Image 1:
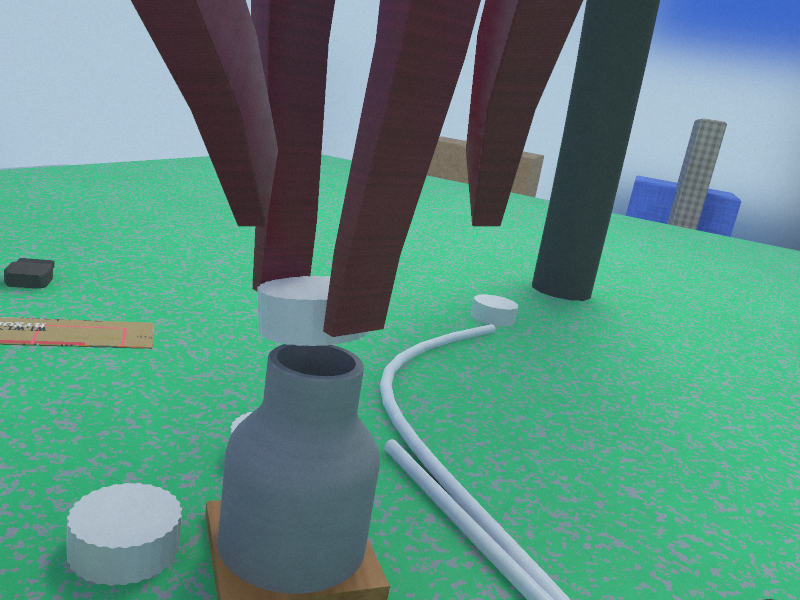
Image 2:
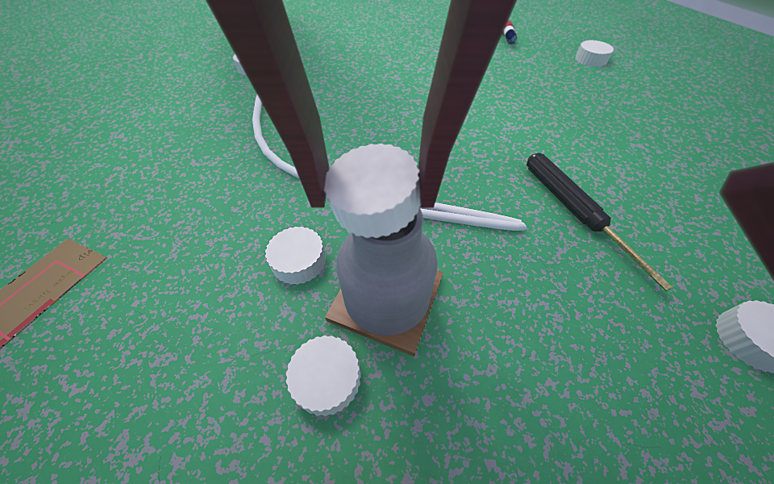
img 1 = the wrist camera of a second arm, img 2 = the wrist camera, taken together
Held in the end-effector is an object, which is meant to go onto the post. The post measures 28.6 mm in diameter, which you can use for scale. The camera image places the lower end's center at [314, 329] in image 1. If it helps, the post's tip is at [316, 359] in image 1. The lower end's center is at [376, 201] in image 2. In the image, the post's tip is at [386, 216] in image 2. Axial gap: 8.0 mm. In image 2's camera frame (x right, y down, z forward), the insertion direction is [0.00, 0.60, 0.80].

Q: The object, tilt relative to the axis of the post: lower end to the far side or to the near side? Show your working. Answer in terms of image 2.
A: Lower end at [376, 201]
10 mm back along its center line: [372, 182]
If it were straight, that would be at [376, 181]
The difference has a component of 1.0 px to the near side
At about 1.99 px/mm, that's 1.0 / 1.99 = 0.5 mm
Its top leans asin(0.5 / 10) = 3° that way, so its lower end points to the far side
Final answer: Far side
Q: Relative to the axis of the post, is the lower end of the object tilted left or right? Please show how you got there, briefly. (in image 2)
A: Lower end at [376, 201]
10 mm back along its center line: [372, 182]
If it were straight, that would be at [376, 181]
The difference has a component of 4.1 px left
At about 2.88 px/mm, that's 4.1 / 2.88 = 1.4 mm
Its top leans asin(1.4 / 10) = 8° that way, so its lower end points right
Final answer: Right
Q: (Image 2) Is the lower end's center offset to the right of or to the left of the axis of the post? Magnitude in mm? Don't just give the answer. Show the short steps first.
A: Lower end at [376, 201], post at [386, 216]
Gap along the axis ≈ 8.0 mm
Pushed straight on, it lands at [377, 215]
Its miss has a component of 9.4 px left
Scale that way ≈ 2.55 px/mm
Offset = 9.4 / 2.55 = 3.7 mm
Final answer: Left, 3.7 mm
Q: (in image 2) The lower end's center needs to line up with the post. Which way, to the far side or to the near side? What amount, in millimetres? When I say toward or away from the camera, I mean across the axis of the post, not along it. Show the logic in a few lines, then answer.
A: Image 2: lower end at [376, 201], post at [386, 216]
Image 1: lower end at [314, 329], post at [316, 359]
Let g be the gap along the axis, d the offset away from image 2's camera, and s the offset to the right in image 2
s ≈ -3.7 mm
In image 2 it looks 5.8 mm out along the axis: 0.66 g + 0.75 d + 0.02 s = 5.8
In image 1 it looks 8.7 mm out along the axis: 0.92 g + 0.25 d - 0.3 s = 8.7
Solving: g = 8.0 mm, d = 0.8 mm
Final answer: Near side, 0.8 mm
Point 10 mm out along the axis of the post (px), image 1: [320, 328]
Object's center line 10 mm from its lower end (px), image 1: [314, 296]
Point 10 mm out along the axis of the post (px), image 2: [386, 198]
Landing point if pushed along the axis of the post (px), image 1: [311, 354]
